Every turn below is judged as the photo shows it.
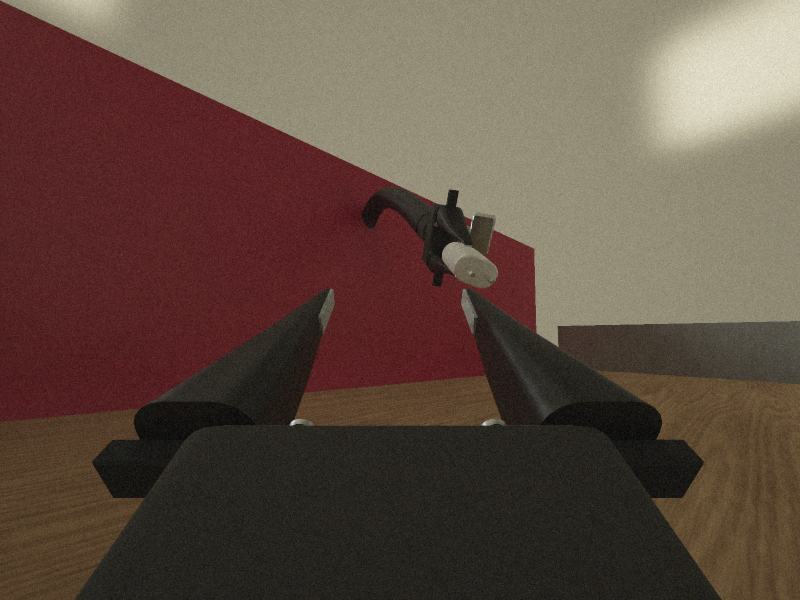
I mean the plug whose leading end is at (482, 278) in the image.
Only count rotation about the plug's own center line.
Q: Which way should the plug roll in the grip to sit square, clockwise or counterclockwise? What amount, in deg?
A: counterclockwise, 16°
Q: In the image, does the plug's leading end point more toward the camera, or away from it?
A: toward
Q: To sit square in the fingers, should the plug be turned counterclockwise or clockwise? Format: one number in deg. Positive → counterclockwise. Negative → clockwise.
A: 16
